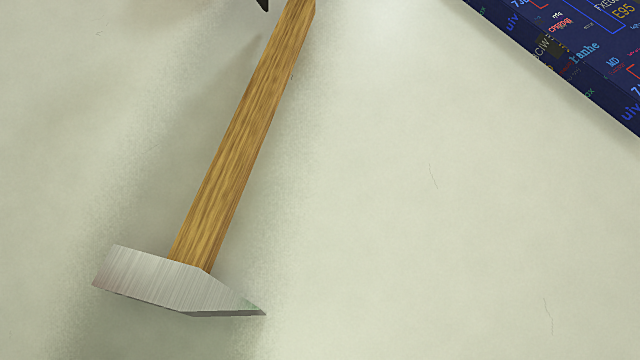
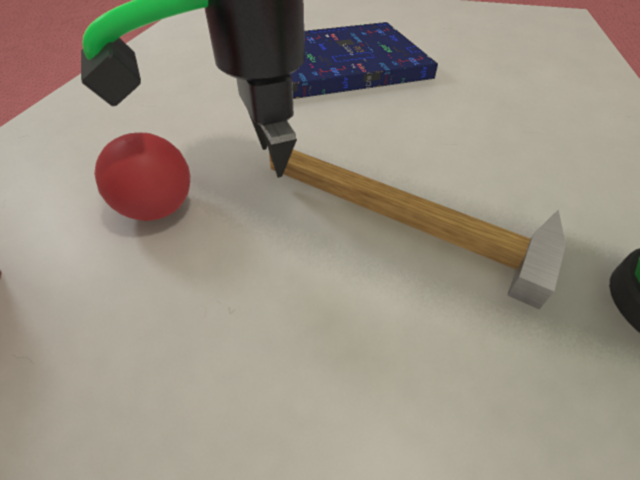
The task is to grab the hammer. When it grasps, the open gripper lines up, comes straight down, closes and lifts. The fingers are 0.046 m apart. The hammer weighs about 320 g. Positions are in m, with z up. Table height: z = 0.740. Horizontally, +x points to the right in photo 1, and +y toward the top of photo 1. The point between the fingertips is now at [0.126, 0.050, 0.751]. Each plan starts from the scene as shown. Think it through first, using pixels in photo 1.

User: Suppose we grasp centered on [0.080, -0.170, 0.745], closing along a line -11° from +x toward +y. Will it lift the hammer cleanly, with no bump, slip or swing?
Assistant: Open fingertips: [158, 246] and [234, 262]
Their height above the table: 0.005 m
Way in: clear.
The fingers overlap it by 0.012 m from their tips.
Width at the pads: 0.020 m
Once gripped, the pads press on it head-on.
Weight: about 320 g
Center of mass: [188, 251], 0.002 m horizontally from the middle of where it's gripped
The pads can hold that.
Answer: Yes

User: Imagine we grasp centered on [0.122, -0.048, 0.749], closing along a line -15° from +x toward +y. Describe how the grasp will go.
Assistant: Open fingertips: [248, 82] and [308, 95]
Their height above the table: 0.009 m
Way in: clear.
The fingers overlap it by 0.007 m from their tips.
Width at the pads: 0.020 m
Once gripped, the pads press on it head-on.
Weight: about 320 g
Center of mass: [188, 251], 0.129 m horizontally from the middle of where it's gripped
That's more twist than the pads can resist.
Answer: It swings in the fingers, since they grip too far from its center of mass.
